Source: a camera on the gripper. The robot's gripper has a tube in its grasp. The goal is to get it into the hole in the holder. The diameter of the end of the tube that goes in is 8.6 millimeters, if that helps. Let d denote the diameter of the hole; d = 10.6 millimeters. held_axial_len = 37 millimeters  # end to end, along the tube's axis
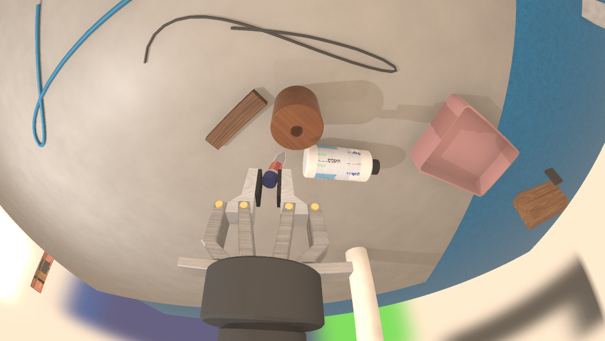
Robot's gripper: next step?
Tilt the tube's tail end 16.0° right, pivoting on its tip. Shift the tube 10.5 mm right and 9.8 mm towards the camera. Then push it straight in.

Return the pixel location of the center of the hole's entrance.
[297, 131]

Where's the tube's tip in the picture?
[284, 151]

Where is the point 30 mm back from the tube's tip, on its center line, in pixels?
[271, 176]

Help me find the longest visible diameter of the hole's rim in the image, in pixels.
13 px

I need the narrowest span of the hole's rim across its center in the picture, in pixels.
11 px

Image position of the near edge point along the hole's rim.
[297, 126]

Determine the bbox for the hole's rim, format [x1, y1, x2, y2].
[290, 126, 303, 137]

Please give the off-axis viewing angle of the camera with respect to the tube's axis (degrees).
40.4°

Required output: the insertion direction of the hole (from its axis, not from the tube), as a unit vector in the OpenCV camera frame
[-0.05, -0.67, 0.74]

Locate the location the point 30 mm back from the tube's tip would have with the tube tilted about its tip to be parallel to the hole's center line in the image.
[283, 177]

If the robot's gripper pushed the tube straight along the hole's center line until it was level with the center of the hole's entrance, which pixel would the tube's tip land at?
[284, 141]
